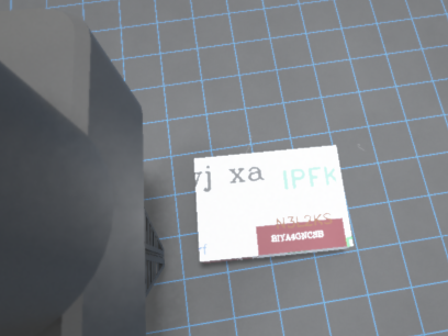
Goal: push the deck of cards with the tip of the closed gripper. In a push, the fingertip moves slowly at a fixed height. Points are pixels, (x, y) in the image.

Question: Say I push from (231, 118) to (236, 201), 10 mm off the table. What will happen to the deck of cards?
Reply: It slides, and turns counterclockwise by about 25° (seen from above).
